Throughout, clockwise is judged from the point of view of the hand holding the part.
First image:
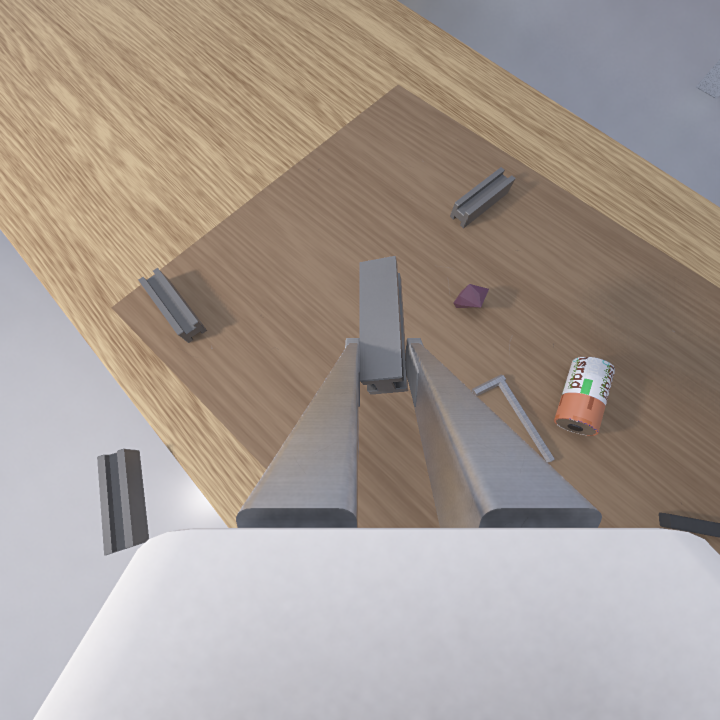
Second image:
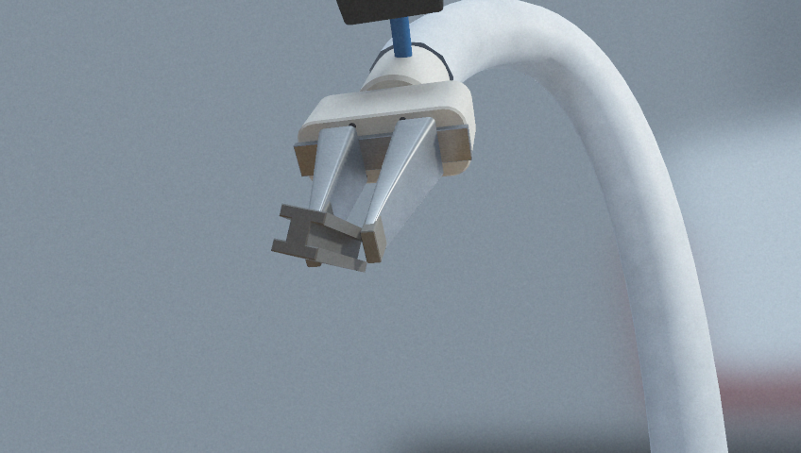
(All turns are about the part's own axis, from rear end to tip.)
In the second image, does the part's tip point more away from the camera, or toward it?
toward
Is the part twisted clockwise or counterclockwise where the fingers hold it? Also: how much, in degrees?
15° counterclockwise
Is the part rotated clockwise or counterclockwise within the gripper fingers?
counterclockwise
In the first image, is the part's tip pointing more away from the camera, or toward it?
away
